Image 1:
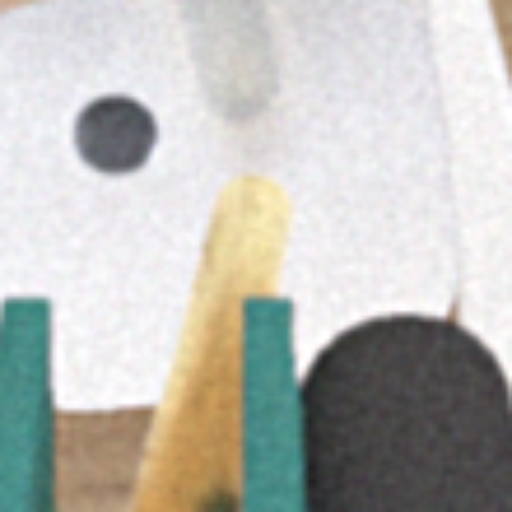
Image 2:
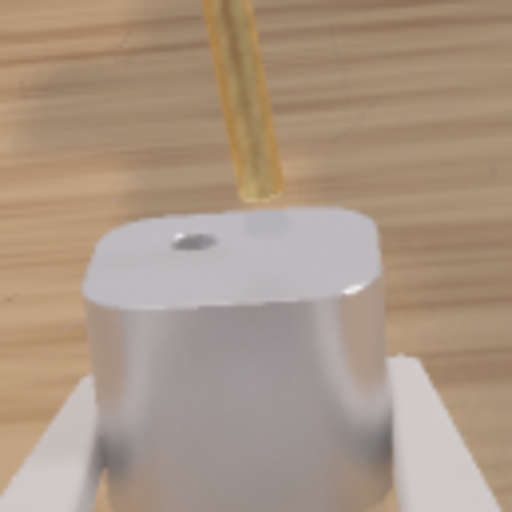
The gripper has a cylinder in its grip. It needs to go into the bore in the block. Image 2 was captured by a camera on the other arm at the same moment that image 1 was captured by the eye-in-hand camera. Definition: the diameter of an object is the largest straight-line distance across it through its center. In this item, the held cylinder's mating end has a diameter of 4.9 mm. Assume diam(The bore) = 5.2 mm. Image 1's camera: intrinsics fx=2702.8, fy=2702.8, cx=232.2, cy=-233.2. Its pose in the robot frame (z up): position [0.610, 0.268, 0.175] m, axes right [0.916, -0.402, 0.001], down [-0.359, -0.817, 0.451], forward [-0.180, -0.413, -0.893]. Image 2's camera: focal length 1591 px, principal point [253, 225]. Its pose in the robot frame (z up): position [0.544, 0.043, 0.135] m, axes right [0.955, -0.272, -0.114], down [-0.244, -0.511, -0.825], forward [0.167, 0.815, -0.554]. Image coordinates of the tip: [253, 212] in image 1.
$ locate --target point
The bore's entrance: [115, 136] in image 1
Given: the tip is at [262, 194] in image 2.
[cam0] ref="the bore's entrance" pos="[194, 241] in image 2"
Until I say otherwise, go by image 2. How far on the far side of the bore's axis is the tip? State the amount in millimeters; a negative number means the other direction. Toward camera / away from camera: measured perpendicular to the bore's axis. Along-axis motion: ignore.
-4.1
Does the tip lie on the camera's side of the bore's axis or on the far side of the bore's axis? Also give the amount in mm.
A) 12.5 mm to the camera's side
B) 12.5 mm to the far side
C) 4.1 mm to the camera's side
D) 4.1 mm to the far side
C
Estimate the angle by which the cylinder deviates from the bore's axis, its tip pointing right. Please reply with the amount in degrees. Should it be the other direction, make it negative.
5.6
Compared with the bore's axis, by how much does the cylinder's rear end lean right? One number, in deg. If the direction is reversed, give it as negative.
-5.6
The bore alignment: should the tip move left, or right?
left
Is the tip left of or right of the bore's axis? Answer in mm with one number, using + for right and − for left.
7.7
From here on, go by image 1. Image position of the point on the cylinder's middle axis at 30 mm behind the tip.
[198, 453]
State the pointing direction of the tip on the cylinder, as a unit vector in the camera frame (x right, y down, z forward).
[0.10, -0.23, 0.97]
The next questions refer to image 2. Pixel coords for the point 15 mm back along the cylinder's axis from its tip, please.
[236, 56]
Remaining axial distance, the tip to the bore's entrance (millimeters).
6.1 mm
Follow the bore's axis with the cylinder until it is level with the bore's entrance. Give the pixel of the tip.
[266, 248]
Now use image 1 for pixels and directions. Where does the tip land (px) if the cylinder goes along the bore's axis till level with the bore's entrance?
[253, 174]
